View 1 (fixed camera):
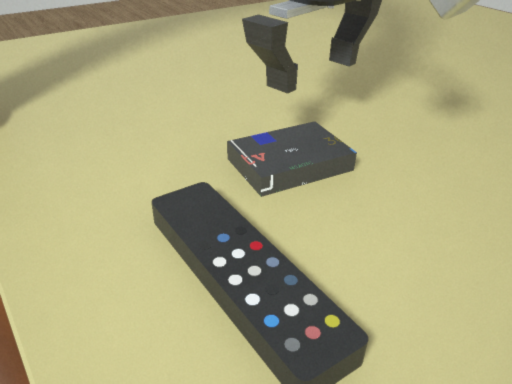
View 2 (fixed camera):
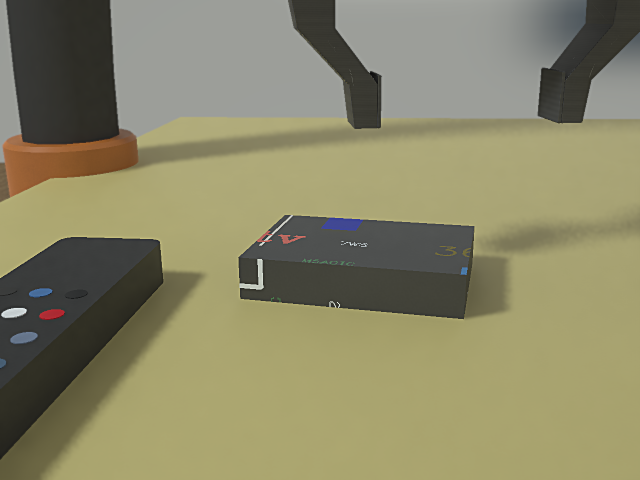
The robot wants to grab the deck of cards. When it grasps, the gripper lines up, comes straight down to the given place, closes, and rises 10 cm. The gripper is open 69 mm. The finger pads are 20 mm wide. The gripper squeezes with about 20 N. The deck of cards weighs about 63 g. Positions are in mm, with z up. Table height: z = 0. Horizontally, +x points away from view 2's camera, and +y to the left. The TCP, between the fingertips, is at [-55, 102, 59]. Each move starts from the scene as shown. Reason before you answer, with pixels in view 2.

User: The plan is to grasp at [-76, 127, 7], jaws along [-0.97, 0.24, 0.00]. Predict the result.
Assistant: Open fingertips: [388, 297] and [412, 237]
Their height above the table: 7 mm
Way in: clear.
The fingers overlap it by 9 mm from their tips.
Width at the pads: 57 mm
Once gripped, the pads press on it head-on.
Weight: about 63 g
Center of mass: [363, 260], 15 mm horizontally from the middle of where it's gripped
The pads can hold that.
Answer: It's held firmly, and lifts cleanly.

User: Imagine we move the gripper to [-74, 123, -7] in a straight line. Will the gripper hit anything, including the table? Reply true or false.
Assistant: Path of the gripper's tip: [462, 121] to [412, 296]
Height above the table: 59 mm to -7 mm
After 48 mm, a finger hits the deck of cards at [339, 233].
Answer: true

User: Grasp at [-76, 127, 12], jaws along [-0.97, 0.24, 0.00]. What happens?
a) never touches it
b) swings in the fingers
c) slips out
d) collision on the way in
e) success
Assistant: Open fingertips: [390, 286] and [414, 229]
Their height above the table: 12 mm
Way in: clear.
The fingers overlap it by 5 mm from their tips.
Width at the pads: 57 mm
Once gripped, the pads press on it head-on.
Weight: about 63 g
Center of mass: [363, 260], 16 mm horizontally from the middle of where it's gripped
The pads can hold that.
Answer: e

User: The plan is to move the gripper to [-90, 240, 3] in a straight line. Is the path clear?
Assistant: Path of the gripper's tip: [462, 121] to [103, 292]
Height above the table: 59 mm to 3 mm
After 116 mm, a finger hits the remote at [92, 262].
Answer: No.

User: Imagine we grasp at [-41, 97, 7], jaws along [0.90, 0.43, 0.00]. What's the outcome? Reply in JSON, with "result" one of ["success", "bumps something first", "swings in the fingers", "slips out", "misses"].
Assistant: Open fingertips: [419, 217] and [515, 260]
Their height above the table: 7 mm
Way in: clear.
The fingers overlap it by 9 mm from their tips.
They meet a corner or a slope.
That's too steep for friction to hold.
Answer: {"result": "slips out"}

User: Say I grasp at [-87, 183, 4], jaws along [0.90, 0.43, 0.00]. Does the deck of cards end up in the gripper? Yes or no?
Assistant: Open fingertips: [227, 258] and [292, 319]
Their height above the table: 4 mm
Way in: clear.
The fingers overlap it by 13 mm from their tips.
They meet a corner or a slope.
That's too steep for friction to hold.
Answer: No
